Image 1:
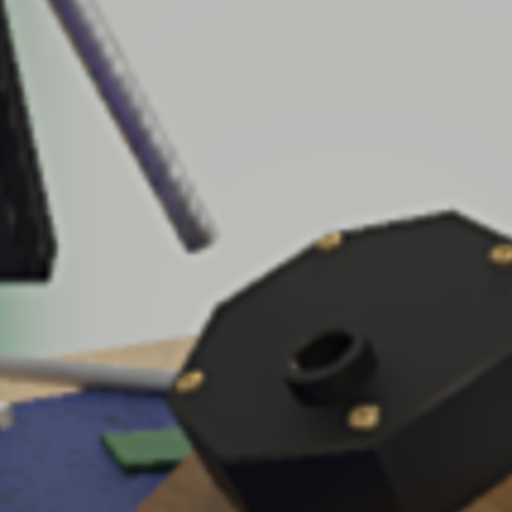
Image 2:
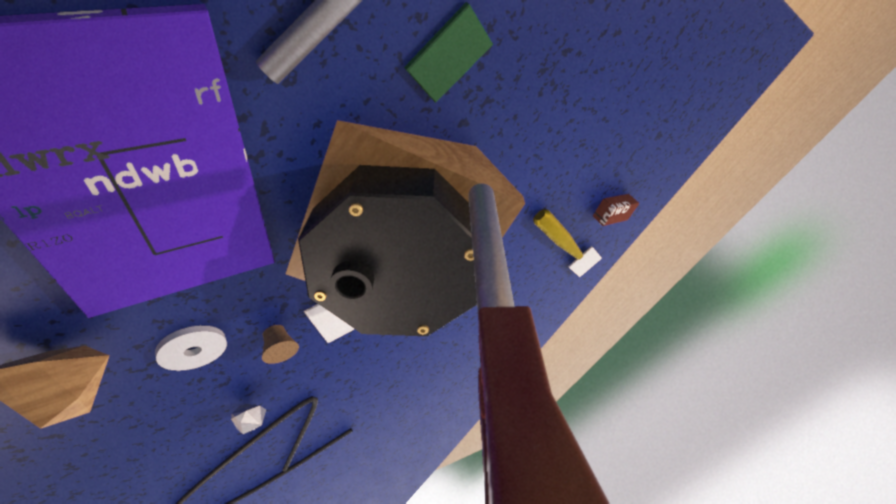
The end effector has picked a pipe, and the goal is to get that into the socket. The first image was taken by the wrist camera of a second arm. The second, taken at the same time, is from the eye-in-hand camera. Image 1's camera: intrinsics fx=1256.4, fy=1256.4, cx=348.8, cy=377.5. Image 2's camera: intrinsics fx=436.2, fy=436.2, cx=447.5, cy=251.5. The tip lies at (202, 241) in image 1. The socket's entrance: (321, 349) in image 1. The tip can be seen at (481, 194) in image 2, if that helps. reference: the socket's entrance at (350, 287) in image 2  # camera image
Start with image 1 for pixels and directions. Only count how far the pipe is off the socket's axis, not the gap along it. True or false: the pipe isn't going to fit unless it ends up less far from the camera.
True
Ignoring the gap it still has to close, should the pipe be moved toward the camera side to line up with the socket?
Yes
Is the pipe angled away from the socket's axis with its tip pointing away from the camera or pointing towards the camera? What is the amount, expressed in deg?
0°
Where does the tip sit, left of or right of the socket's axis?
Left
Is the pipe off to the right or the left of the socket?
It's off to the left.
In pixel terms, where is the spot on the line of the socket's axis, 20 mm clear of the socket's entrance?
(285, 276)
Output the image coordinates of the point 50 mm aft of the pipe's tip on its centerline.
(113, 78)
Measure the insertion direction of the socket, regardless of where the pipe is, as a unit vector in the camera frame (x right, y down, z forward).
[0.37, 0.75, 0.55]
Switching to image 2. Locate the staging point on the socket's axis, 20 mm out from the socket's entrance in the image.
(342, 316)
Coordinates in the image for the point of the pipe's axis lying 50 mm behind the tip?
(490, 269)
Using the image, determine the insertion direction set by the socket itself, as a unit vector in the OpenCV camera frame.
[0.00, -0.59, 0.81]
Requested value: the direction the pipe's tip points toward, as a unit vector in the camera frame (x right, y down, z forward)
[0.00, -0.58, 0.82]
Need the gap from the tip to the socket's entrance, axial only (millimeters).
0.2 mm
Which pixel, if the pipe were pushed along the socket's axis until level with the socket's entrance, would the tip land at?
(481, 194)
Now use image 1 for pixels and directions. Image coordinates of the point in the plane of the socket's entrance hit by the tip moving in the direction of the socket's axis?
(202, 242)
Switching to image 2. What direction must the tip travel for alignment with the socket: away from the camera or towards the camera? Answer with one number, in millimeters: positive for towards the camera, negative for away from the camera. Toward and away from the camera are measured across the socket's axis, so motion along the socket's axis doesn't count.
-58.7
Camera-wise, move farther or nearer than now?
Farther
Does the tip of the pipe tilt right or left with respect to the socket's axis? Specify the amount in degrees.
0°
